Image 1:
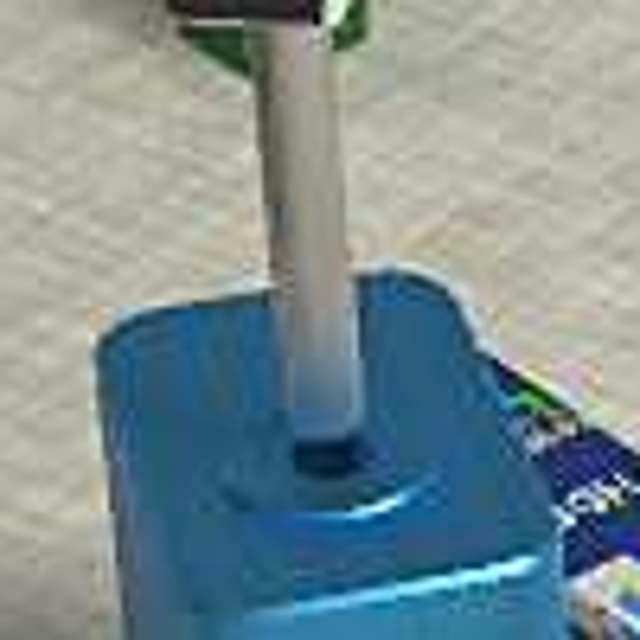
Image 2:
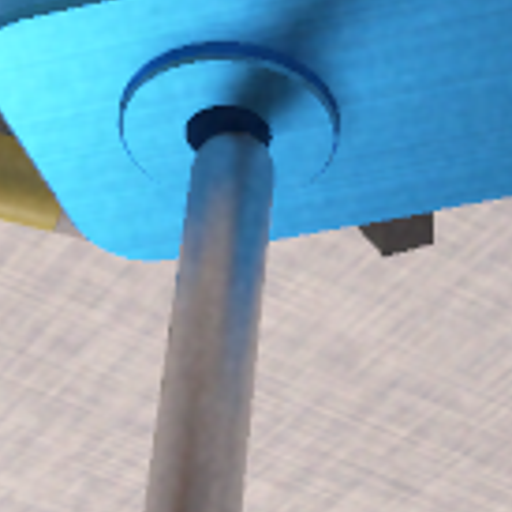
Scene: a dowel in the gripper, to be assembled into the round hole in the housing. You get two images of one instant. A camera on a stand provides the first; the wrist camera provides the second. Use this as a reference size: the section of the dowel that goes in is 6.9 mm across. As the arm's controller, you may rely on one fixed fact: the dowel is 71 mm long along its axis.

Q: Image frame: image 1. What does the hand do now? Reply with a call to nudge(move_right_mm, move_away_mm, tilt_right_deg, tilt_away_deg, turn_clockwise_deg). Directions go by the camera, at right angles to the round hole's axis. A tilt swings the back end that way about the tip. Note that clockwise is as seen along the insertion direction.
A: nudge(0.3, -0.9, 0, 1, 0)
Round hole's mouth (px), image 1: (331, 455)
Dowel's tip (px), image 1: (326, 438)
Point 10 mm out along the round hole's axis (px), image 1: (323, 356)
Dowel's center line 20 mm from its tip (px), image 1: (308, 238)
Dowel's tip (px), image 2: (236, 142)
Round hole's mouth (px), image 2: (228, 135)
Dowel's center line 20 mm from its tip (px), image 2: (212, 342)
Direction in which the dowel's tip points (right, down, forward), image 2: [0.05, -0.69, 0.72]
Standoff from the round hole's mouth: 1.2 mm
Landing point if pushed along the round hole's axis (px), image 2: (237, 131)
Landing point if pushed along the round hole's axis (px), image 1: (327, 450)
